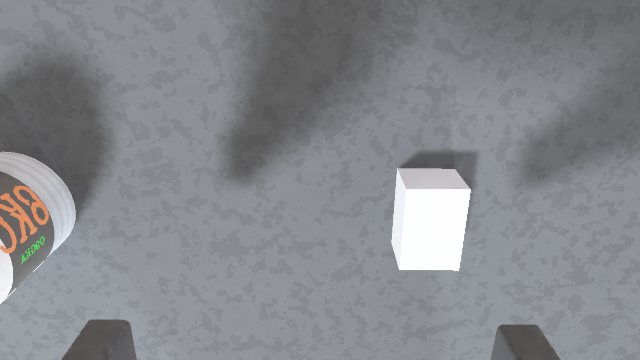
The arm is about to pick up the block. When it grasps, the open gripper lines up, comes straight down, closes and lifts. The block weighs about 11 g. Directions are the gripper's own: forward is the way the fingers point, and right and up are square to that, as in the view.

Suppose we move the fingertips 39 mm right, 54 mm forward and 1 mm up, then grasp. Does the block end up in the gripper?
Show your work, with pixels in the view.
Open fingertips: (302, 235) and (547, 239)
Their height above the table: 13 mm
Way in: clear.
The fingers overlap it by 6 mm from their tips.
Width at the pads: 20 mm
Once gripped, the pads press on it head-on.
Weight: about 11 g
Center of mass: (427, 218), 6 mm horizontally from the middle of where it's gripped
The pads can hold that.
Answer: Yes

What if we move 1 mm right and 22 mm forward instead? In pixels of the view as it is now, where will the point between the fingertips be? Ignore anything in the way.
(316, 293)

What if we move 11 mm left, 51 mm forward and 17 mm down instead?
(285, 281)
